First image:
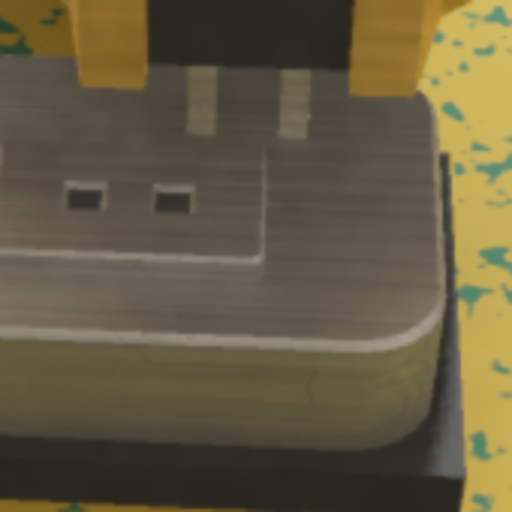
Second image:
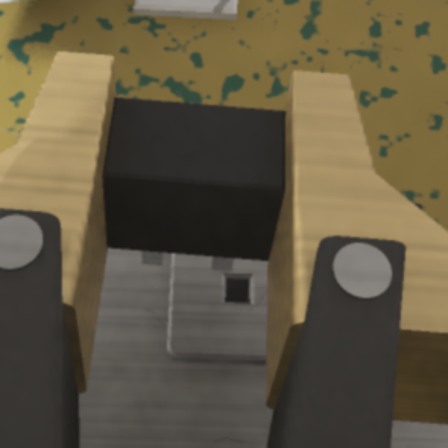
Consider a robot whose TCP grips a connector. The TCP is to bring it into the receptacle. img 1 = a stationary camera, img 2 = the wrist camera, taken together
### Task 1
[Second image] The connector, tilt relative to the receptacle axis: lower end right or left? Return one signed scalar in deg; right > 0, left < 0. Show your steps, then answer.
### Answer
Lower end at (187, 258)
20 mm back along its center line: (194, 168)
If it were straight, that would be at (188, 177)
The difference has a component of 5.3 px right
At about 10.07 px/mm, that's 5.3 / 10.07 = 0.5 mm
Its tail end leans asin(0.5 / 20) = 1° that way, so its lower end points left
Answer: -1
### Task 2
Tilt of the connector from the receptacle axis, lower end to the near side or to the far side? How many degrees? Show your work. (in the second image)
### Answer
If it were straight, the connector would be seen about 23° from end-on
It's seen about 26° from end-on
Its tail end leans 26 - 23 = 3° to the far side, so its lower end points to the near side
Answer: Near side, 3°
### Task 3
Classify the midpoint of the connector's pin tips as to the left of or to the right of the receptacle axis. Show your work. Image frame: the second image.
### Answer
Lower end at (187, 258), receptacle at (270, 290)
Gap along the axis ≈ 8.2 mm
Pushed straight in, it lands at (187, 284)
Its miss has a component of 83.0 px left
Scale that way ≈ 8.12 px/mm
Offset = 83.0 / 8.12 = 10.2 mm
Answer: Left
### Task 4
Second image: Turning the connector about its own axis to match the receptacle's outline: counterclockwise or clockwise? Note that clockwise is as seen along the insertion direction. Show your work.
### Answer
Across its lower end, its midline runs from (143, 254) to (232, 261)
Matched to the receptacle, that would run from (142, 256) to (232, 260)
So it's rolled about 2° clockwise
Answer: Counterclockwise
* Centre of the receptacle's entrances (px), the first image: (128, 197)
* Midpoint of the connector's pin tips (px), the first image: (247, 127)
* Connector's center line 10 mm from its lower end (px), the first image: (250, 33)
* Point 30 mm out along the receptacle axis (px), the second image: (293, 175)
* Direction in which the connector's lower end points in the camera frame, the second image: [-0.05, 0.64, 0.77]
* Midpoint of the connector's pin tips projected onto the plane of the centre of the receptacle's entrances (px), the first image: (242, 203)
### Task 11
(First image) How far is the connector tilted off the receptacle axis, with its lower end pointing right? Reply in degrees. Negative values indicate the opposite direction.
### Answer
2
